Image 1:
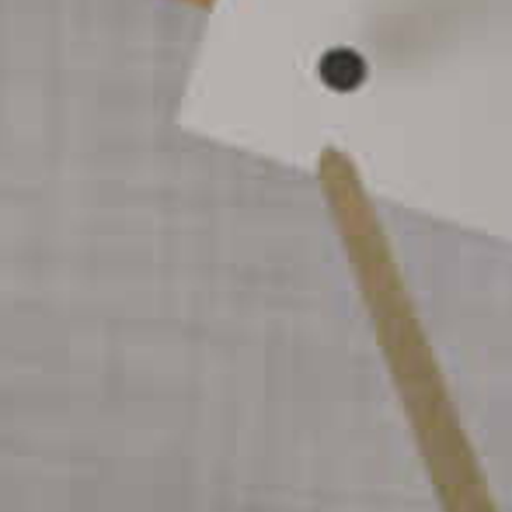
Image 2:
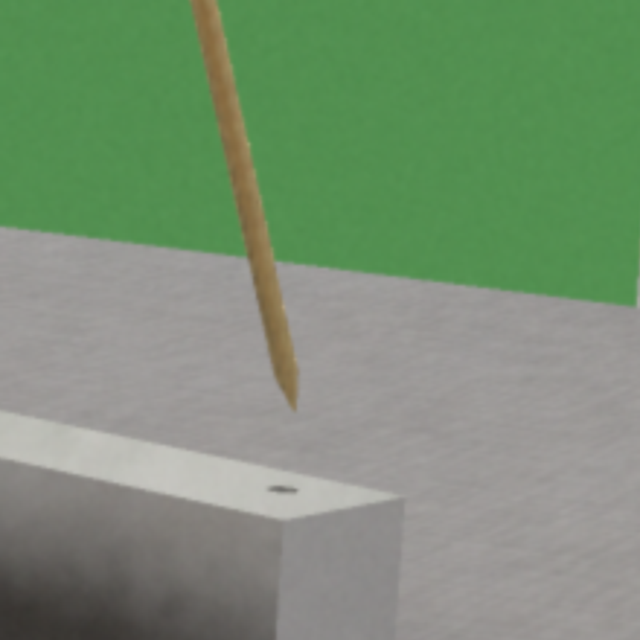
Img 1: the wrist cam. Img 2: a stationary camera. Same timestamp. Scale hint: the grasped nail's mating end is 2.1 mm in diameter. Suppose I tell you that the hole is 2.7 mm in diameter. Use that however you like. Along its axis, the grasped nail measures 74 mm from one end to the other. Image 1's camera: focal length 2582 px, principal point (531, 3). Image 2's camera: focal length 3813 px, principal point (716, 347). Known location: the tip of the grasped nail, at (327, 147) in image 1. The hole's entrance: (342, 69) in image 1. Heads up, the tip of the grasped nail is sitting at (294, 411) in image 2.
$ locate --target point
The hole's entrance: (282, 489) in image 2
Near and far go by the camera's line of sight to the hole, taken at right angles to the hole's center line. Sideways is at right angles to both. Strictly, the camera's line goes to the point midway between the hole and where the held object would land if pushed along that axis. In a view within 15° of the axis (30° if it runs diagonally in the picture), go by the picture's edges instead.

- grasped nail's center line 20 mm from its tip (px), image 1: (391, 311)
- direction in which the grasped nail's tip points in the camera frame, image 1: [-0.22, -0.32, 0.92]
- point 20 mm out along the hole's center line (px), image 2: (298, 246)
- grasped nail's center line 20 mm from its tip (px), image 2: (241, 171)
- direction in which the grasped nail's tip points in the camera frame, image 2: [0.21, 0.97, 0.09]
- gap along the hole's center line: 0.006 m
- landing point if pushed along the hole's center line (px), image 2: (289, 485)
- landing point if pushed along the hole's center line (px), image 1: (344, 104)

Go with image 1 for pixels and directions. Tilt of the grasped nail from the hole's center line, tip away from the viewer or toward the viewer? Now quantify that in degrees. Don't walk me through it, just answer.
7 degrees away

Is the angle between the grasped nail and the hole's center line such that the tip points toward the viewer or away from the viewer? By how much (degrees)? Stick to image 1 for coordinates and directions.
7 degrees away

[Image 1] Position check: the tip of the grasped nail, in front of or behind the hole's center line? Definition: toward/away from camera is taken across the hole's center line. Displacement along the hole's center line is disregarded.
behind

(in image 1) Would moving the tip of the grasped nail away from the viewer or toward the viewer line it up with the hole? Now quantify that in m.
0.002 m toward

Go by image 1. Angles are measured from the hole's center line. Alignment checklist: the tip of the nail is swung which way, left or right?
left

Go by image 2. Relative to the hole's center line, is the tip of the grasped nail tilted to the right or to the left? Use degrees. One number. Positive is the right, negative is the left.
+16

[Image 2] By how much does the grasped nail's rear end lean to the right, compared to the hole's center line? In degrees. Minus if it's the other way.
-16
